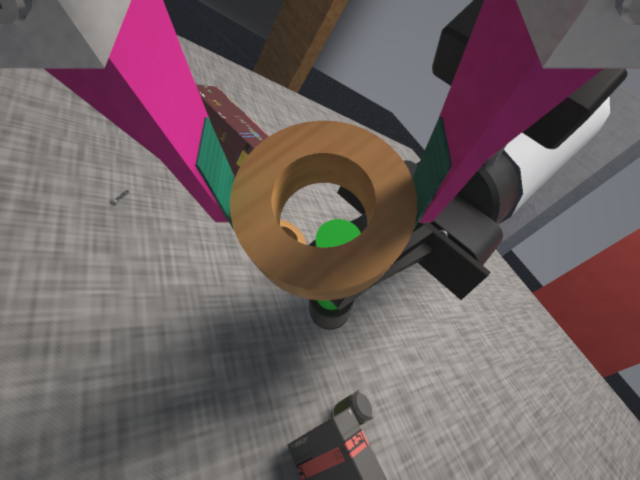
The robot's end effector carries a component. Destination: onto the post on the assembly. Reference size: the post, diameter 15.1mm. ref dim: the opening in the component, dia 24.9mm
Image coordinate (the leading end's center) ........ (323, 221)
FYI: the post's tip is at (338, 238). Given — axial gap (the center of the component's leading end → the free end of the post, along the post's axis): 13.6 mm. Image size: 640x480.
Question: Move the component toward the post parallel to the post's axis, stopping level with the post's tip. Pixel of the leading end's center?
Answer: (322, 243)

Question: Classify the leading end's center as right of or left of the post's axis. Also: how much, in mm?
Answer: left, 5.0 mm

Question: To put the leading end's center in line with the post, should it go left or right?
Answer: right

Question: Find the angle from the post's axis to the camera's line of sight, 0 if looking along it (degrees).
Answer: 29°

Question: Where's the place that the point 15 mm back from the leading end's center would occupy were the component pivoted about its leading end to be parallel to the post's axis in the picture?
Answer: (324, 189)

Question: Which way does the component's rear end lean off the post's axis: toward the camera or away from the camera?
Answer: toward

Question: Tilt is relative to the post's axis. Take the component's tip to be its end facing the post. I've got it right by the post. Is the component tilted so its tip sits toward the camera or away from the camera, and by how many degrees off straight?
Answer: Tip away from the camera, 9°

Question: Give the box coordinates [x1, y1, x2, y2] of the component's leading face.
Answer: [245, 154, 401, 300]

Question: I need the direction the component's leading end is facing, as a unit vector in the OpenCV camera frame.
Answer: [0.00, 0.31, 0.95]

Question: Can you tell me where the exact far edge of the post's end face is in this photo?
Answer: (340, 219)

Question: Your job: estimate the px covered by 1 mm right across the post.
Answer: 3.1

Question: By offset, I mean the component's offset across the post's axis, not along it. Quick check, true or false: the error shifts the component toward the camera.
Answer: True

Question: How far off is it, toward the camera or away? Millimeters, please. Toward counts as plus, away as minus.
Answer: +2.4 mm
